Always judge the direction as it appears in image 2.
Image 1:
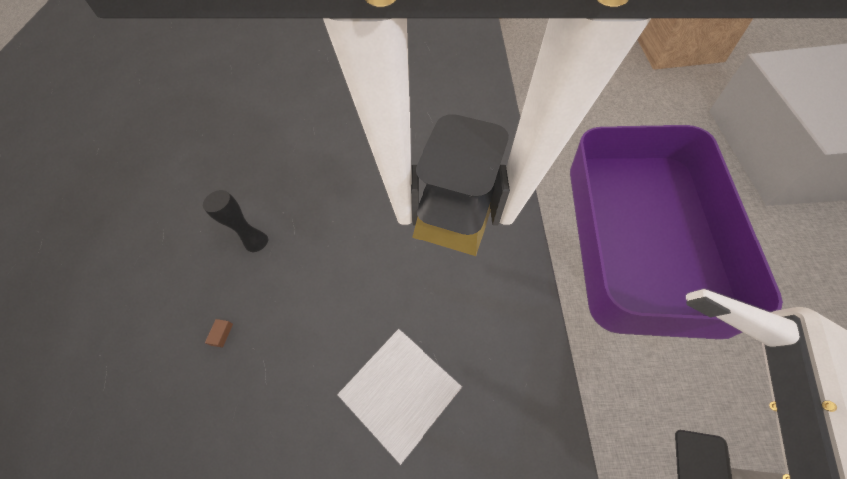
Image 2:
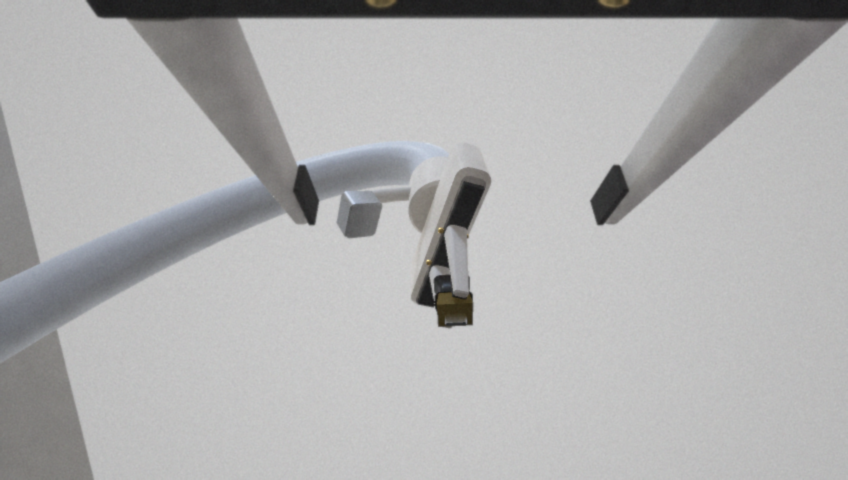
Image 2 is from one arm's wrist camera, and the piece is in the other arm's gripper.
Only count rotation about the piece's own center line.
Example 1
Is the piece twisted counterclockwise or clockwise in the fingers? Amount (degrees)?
Counterclockwise, 19.6°
